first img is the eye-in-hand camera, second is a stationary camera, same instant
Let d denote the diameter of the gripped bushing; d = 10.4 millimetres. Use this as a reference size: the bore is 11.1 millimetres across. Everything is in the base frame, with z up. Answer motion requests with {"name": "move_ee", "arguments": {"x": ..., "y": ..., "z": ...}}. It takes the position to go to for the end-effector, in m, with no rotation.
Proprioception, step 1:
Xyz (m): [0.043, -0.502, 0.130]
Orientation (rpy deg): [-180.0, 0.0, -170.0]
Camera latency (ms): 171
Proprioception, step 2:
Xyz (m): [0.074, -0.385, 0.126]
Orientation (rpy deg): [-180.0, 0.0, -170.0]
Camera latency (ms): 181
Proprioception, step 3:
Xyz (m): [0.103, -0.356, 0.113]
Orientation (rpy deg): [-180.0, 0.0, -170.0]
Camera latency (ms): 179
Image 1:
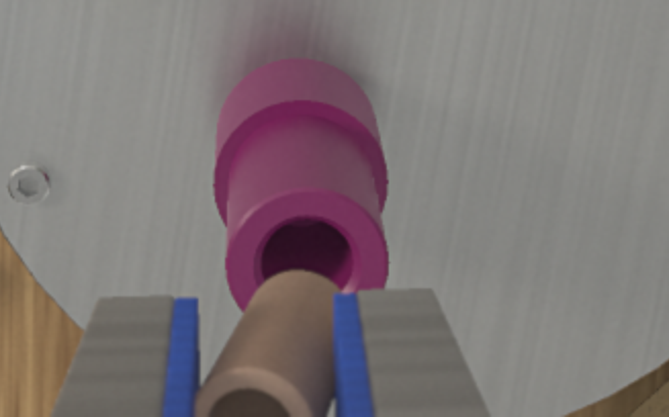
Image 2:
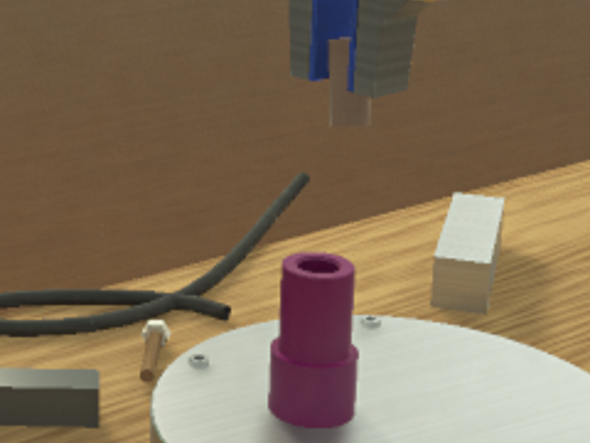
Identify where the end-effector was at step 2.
[0.074, -0.385, 0.126]

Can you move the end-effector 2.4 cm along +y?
{"name": "move_ee", "arguments": {"x": 0.103, "y": -0.332, "z": 0.113}}
